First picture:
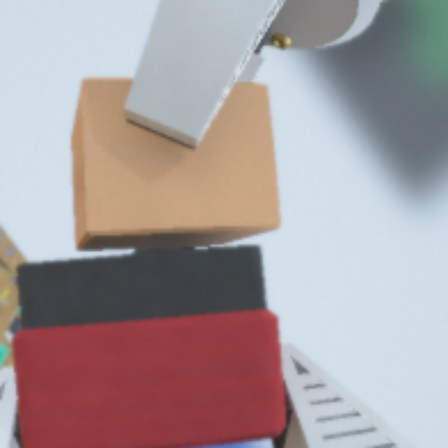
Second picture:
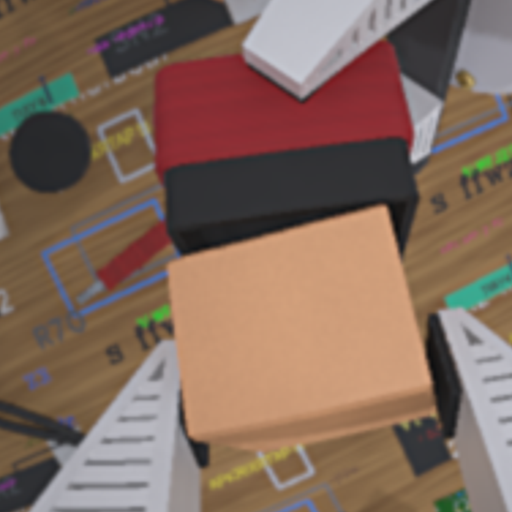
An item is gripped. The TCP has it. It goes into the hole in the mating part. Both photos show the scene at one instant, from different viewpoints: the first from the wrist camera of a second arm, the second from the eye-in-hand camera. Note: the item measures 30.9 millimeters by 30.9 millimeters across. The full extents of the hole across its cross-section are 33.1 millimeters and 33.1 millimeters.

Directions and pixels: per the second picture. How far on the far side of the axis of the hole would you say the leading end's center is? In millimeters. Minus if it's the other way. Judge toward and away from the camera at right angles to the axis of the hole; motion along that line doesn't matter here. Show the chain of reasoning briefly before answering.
The second picture: leading end at (298, 268), hole at (298, 257)
The first picture: leading end at (166, 241), hole at (139, 264)
Let g be the gap along the axis, d the offset away from the second picture's camera, and s the offset to the right in the second picture
s ≈ -0.3 mm
In the second picture it looks 1.7 mm out along the axis: 0.93 g + 0.36 d = 1.7
In the first picture it looks 5.2 mm across the axis (right is positive): -1.0 d = 5.2
Solving: g = 3.8 mm, d = -5.2 mm
Answer: -5.2
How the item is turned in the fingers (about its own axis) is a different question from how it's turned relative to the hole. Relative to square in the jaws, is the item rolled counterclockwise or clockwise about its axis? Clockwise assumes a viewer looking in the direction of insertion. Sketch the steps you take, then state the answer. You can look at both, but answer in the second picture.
Across its leading end, its midline runs from (210, 291) to (390, 245)
Square in the fingers, that would run from (205, 285) to (391, 251)
So it's rolled about 11° counterclockwise
Answer: Counterclockwise
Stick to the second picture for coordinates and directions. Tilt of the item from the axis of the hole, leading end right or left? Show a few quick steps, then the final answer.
Leading end at (298, 268)
20 mm back along its center line: (323, 393)
If it were straight, that would be at (316, 395)
The difference has a component of 6.8 px right
At about 6.86 px/mm, that's 6.8 / 6.86 = 1.0 mm
Its tail end leans asin(1.0 / 20) = 3° that way, so its leading end points left
Answer: Left
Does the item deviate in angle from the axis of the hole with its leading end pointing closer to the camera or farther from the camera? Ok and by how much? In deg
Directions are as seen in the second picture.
1° farther
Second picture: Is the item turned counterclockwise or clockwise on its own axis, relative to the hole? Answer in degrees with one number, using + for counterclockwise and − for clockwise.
10
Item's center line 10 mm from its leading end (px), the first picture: (163, 187)
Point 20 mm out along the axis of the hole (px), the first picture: (131, 157)
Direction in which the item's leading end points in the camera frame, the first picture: [0.06, 1.00, -0.02]
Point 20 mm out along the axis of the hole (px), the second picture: (315, 376)
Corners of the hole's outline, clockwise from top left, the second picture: (178, 231), (408, 201), (388, 276), (217, 300)
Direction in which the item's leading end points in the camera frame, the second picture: [-0.20, -0.88, 0.42]
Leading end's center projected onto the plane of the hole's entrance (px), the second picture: (295, 246)
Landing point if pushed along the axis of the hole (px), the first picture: (168, 262)
